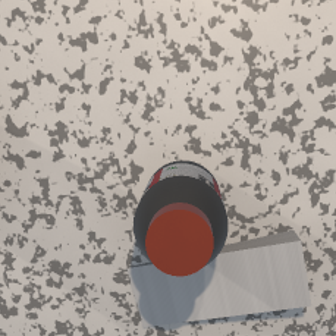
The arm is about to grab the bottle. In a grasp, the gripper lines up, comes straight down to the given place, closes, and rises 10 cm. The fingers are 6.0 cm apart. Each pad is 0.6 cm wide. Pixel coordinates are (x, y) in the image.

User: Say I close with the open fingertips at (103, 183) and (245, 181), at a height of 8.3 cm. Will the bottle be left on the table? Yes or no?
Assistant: Yes
